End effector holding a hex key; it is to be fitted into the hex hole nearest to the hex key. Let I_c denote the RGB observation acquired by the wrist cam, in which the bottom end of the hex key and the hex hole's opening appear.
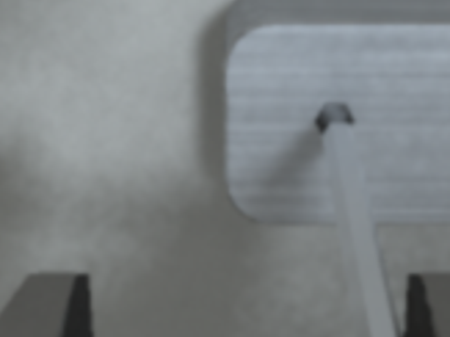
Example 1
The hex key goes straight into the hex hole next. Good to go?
Yes. It's lined up and straight, so slide it straight in.
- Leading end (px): (338, 135)
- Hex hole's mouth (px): (334, 121)
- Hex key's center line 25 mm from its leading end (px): (352, 206)
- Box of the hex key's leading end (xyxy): [322, 121, 354, 149]
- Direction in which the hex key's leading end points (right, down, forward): [0.00, -0.43, 0.90]
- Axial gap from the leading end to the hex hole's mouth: 0.62 cm
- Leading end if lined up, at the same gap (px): (337, 136)
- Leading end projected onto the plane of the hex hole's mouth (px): (335, 120)
